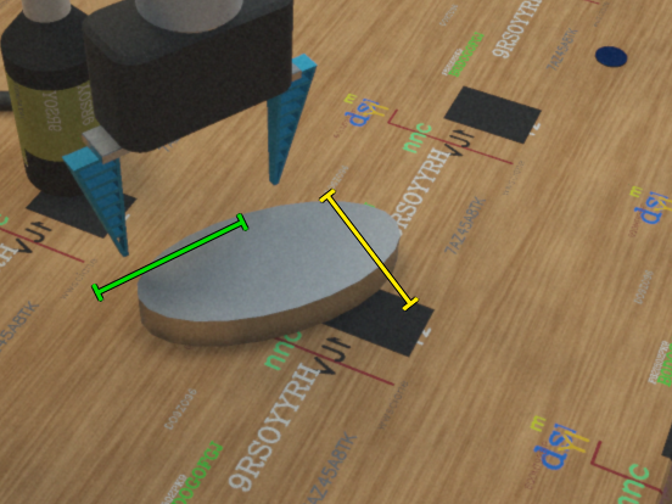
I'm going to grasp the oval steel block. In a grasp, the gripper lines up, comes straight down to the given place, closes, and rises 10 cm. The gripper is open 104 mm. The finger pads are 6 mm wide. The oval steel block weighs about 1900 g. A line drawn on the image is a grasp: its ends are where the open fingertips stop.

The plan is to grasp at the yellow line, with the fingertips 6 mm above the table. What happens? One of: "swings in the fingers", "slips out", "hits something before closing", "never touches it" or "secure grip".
slips out
